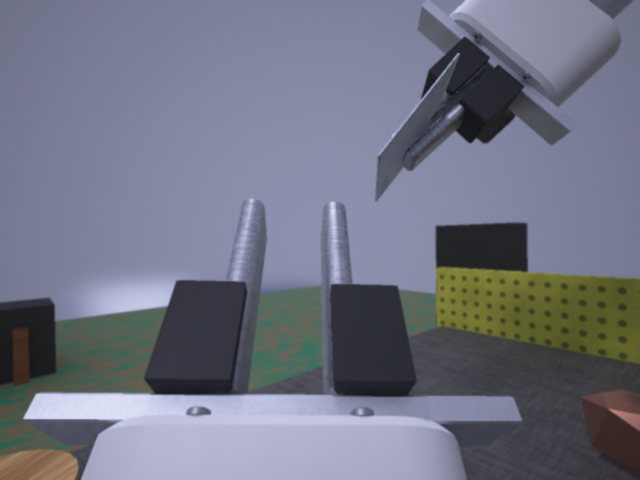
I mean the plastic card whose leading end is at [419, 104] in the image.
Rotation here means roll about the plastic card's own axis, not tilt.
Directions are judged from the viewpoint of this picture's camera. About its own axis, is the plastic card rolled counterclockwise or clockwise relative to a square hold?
Counterclockwise
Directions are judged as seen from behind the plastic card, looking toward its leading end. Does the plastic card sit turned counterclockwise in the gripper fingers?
No
